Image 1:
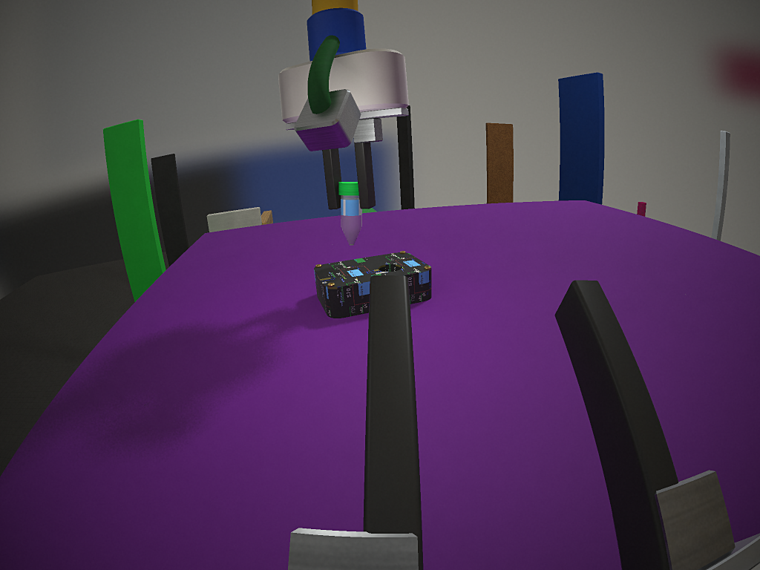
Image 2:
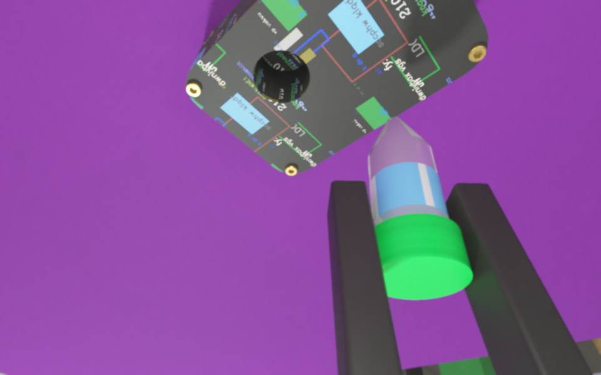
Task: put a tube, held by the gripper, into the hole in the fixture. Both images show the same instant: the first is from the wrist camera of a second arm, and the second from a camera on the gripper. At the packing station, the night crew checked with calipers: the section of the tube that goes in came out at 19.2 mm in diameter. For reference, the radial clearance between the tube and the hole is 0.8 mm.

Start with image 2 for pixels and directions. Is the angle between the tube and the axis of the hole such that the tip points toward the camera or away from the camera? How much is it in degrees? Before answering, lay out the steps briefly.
Tip at [393, 122]
50 mm back along its center line: [414, 252]
If it were straight, that would be at [428, 244]
The difference has a component of 6.9 px away from the camera
At about 2.3 px/mm, that's 6.9 / 2.3 = 3.0 mm
Its rear end leans asin(3.0 / 50) = 3° that way, so its tip points toward the camera
Answer: Toward, 3 degrees
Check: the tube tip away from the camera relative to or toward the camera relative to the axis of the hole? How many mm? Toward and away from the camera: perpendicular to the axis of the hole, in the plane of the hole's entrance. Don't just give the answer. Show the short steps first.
Image 2: tip at [393, 122], hole at [281, 78]
Image 1: tip at [351, 244], hole at [389, 267]
Let g be the gap along the axis, d the offset away from image 2's camera, and s the offset to the right in image 2
s ≈ 37.6 mm
In image 2 it looks 9.2 mm out along the axis: 0.48 g + 0.84 d - 0.26 s = 9.2
In image 1 it looks 23.2 mm out along the axis: 0.95 g + 0.31 d + 0.06 s = 23.2
Solving: g = 18.0 mm, d = 12.3 mm
Answer: Away, 12.3 mm
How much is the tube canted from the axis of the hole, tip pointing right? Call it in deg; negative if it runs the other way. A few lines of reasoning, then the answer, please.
Tip at [393, 122]
50 mm back along its center line: [414, 252]
If it were straight, that would be at [428, 244]
The difference has a component of 12.8 px left
At about 4.23 px/mm, that's 12.8 / 4.23 = 3.0 mm
Its rear end leans asin(3.0 / 50) = 3° that way, so its tip points right
Answer: 3
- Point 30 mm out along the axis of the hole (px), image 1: [388, 234]
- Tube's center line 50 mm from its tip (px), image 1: [351, 190]
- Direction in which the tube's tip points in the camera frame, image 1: [-0.02, 0.95, 0.31]
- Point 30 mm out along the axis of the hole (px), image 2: [276, 127]
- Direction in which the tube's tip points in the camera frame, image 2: [0.07, -0.77, 0.64]
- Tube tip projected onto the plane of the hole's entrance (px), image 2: [385, 94]
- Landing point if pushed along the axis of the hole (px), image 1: [353, 263]
